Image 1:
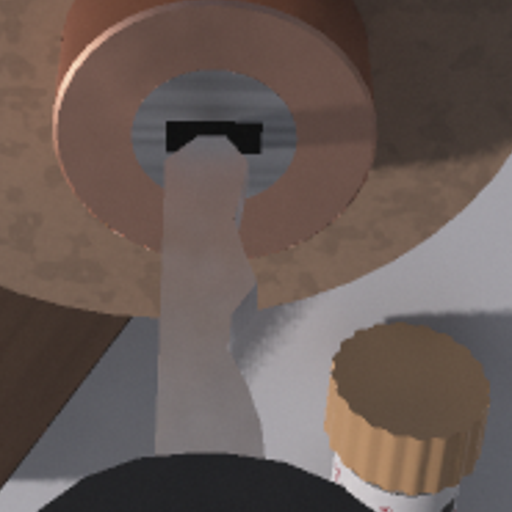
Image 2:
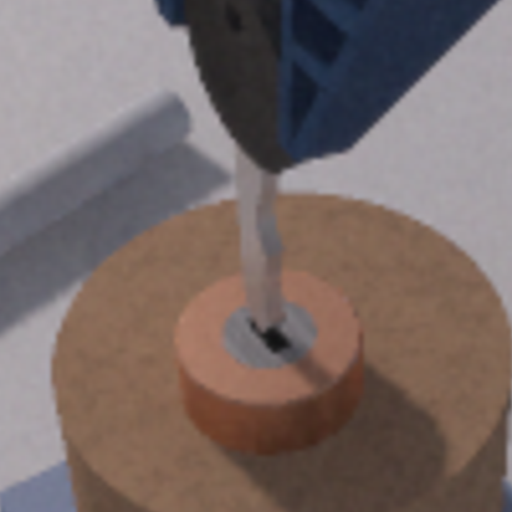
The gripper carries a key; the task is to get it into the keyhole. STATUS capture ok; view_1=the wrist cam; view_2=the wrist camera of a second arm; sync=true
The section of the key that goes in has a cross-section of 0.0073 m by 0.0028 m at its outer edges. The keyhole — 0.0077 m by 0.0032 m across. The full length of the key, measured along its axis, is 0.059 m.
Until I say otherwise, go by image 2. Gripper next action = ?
It's lined up and straight, so push it straight in.
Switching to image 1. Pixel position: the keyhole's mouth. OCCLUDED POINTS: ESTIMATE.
(214, 137)
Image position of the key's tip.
(212, 150)
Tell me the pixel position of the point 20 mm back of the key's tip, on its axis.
(211, 331)
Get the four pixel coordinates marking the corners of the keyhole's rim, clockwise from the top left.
(165, 120), (262, 121), (261, 154), (166, 152)
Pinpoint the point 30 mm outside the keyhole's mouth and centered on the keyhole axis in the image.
(213, 422)
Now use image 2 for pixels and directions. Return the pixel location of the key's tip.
(268, 324)
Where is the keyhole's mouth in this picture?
(269, 333)
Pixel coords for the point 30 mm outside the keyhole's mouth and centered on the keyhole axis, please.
(258, 173)
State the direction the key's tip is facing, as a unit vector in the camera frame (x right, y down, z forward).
[-0.03, 0.73, 0.68]
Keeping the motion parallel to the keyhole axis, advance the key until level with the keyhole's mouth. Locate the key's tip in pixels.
(268, 332)
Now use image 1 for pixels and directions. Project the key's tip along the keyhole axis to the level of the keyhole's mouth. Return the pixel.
(212, 137)
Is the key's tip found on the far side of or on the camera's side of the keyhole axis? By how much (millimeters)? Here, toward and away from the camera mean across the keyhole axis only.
0 mm
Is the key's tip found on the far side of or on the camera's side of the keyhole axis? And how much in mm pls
0 mm
